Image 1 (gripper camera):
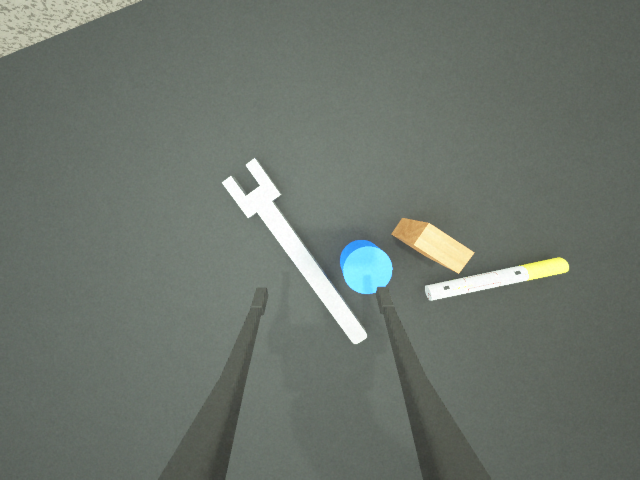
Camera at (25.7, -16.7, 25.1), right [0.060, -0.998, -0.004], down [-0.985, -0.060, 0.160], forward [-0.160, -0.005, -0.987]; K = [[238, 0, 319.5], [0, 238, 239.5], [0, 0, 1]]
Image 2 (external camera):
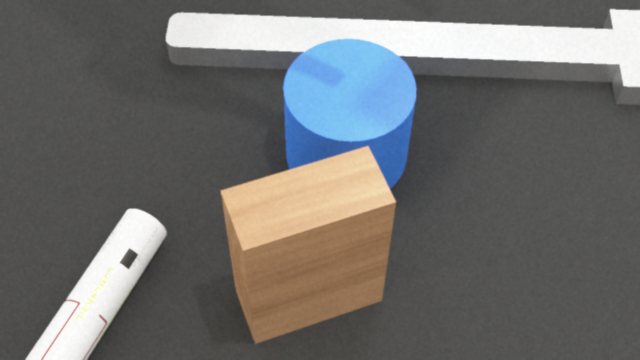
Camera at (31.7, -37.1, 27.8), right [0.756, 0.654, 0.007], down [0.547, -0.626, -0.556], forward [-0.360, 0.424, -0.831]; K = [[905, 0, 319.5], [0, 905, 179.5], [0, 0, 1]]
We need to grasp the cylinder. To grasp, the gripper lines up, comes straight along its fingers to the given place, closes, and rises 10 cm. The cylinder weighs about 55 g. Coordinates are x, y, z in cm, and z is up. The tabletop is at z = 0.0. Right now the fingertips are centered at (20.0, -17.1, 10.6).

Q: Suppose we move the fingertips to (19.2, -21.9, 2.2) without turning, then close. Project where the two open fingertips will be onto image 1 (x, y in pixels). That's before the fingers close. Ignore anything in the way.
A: (334, 271) and (404, 270)

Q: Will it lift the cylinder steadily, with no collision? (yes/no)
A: yes

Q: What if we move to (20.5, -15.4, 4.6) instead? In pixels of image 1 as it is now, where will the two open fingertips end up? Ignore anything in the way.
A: (264, 260) and (342, 259)

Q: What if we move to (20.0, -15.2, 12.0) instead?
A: (230, 298) and (349, 297)
